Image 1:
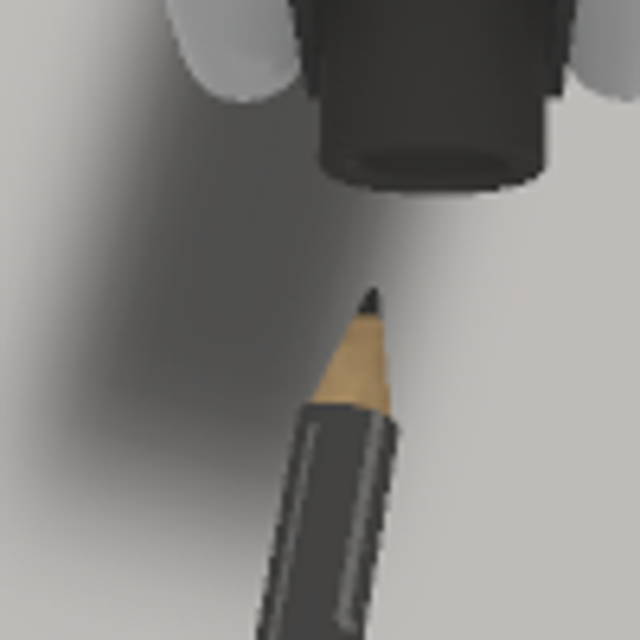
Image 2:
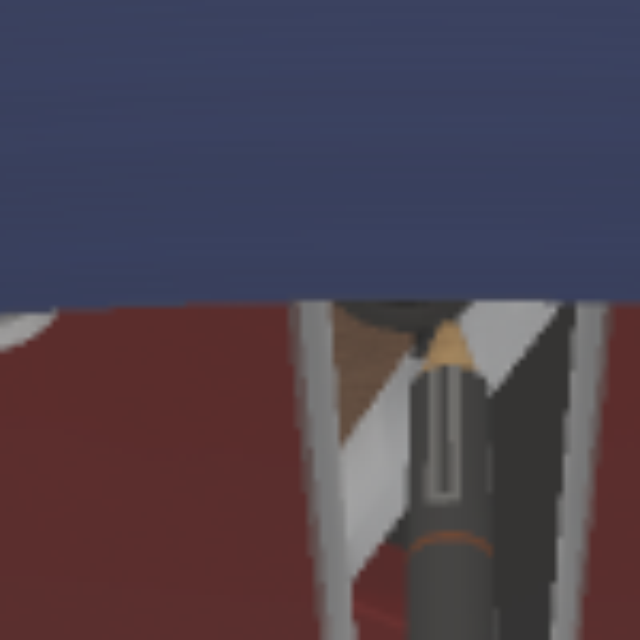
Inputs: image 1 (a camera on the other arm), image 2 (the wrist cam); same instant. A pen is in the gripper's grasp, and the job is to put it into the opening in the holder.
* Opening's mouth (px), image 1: [432, 170]
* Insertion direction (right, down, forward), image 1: [0.01, -0.98, 0.19]
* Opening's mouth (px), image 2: [403, 263]
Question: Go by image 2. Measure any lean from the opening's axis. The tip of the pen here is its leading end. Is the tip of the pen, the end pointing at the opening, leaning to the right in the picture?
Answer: No
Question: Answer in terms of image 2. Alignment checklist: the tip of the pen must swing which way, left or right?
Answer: right
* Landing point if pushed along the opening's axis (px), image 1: [375, 175]
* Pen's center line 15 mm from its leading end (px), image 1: [345, 443]
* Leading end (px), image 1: [373, 289]
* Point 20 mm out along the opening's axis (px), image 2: [396, 349]
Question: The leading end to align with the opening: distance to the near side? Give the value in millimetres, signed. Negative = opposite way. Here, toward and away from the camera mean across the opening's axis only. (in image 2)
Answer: 0.2
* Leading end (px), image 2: [449, 311]
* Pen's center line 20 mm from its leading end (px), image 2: [449, 439]
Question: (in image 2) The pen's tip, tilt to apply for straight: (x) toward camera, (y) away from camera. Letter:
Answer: y
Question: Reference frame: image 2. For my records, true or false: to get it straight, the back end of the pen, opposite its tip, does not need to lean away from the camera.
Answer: True
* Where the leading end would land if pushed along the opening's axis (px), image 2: [451, 266]
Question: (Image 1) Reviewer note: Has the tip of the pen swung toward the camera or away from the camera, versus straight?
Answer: The tip has swung 13° away from the camera.
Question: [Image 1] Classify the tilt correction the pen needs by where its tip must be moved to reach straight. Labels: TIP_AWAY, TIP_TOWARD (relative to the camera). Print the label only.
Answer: TIP_TOWARD
